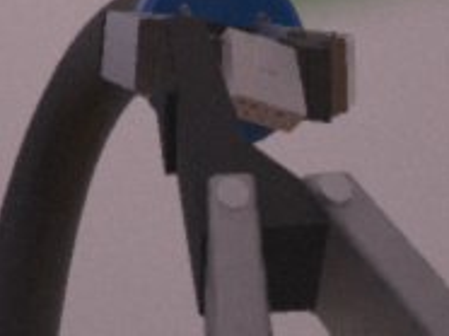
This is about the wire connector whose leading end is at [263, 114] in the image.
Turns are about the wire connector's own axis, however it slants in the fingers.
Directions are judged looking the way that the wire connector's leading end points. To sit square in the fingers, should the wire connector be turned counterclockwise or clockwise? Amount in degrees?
16° clockwise

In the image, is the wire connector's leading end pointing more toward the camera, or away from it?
Toward

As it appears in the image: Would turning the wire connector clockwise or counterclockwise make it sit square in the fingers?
Counterclockwise
